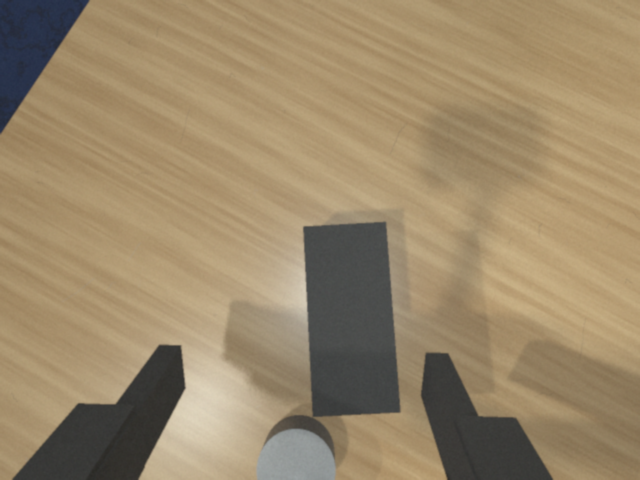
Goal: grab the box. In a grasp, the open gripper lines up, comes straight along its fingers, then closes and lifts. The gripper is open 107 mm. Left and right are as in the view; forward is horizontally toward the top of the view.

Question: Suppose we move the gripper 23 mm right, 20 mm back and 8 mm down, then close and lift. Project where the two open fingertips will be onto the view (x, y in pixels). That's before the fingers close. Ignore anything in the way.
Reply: (237, 406) and (468, 414)

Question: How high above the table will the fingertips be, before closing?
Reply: 42 mm

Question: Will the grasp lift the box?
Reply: Yes
